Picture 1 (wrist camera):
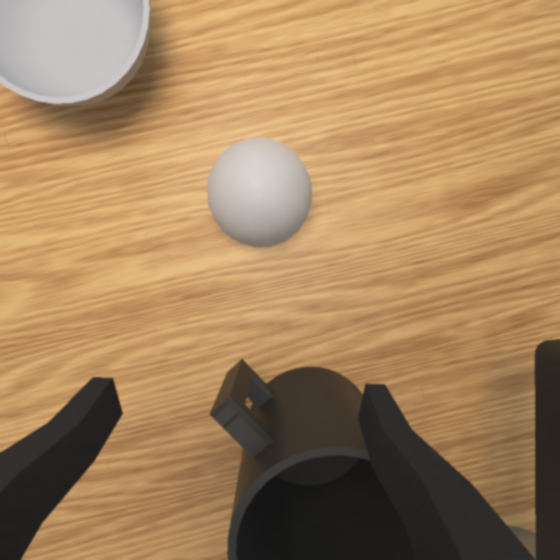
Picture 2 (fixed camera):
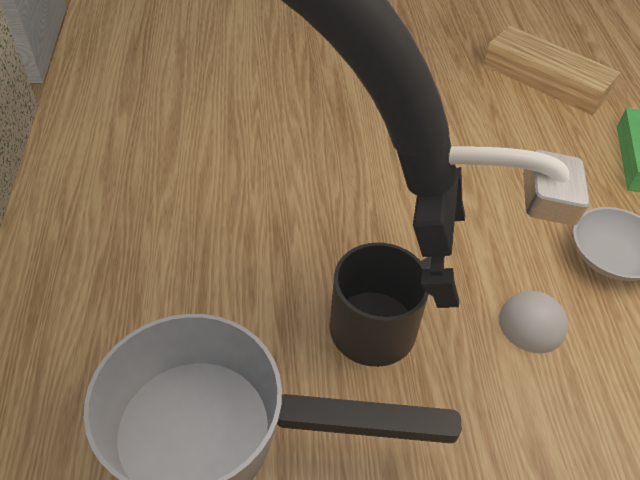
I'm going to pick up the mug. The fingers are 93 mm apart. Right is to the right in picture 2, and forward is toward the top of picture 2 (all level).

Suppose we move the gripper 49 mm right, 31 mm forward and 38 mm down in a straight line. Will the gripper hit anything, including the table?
No.
